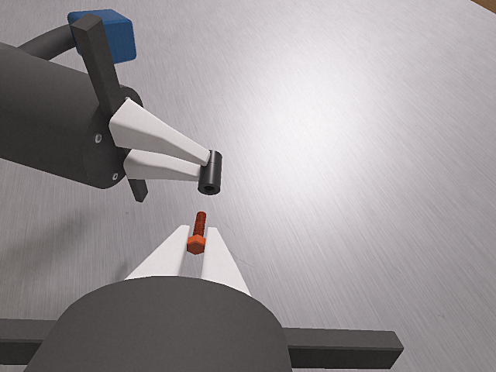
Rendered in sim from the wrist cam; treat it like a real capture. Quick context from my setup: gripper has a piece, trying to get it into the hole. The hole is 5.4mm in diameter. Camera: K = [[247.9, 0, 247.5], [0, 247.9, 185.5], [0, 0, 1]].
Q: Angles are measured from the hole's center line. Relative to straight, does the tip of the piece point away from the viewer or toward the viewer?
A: away

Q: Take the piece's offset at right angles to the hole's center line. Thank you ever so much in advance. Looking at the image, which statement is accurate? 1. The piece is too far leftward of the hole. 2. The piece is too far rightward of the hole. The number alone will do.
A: 1

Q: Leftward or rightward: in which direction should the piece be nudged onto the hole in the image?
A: Rightward

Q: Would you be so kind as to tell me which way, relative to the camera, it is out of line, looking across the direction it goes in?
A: Toward the camera

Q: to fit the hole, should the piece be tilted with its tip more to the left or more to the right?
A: left

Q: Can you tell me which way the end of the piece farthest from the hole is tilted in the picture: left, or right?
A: Left

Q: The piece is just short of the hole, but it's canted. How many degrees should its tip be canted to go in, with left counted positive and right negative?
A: +2.2°
